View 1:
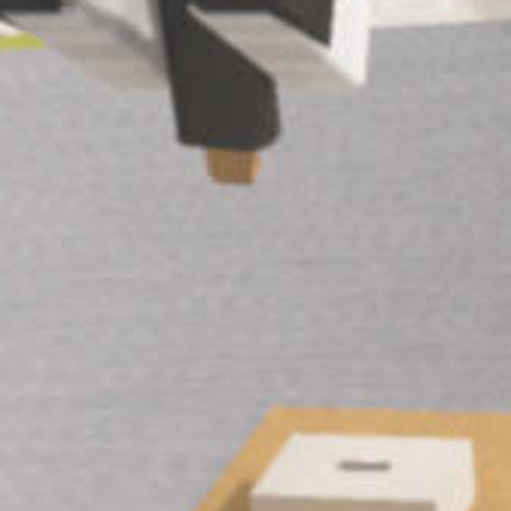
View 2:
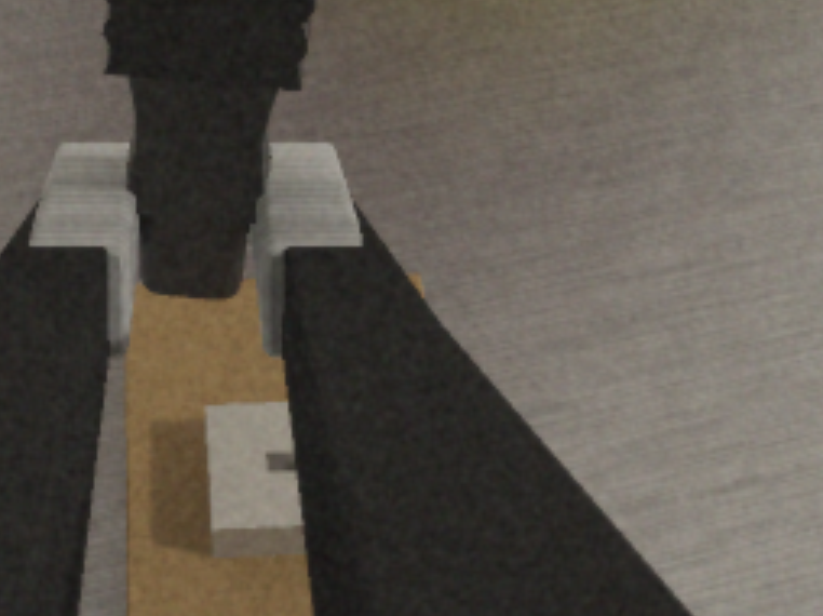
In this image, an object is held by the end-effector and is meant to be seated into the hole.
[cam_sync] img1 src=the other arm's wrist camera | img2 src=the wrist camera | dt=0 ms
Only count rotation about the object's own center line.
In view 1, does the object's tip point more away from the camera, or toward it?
Away

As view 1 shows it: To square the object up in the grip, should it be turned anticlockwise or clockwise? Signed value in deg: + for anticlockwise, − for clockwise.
+5
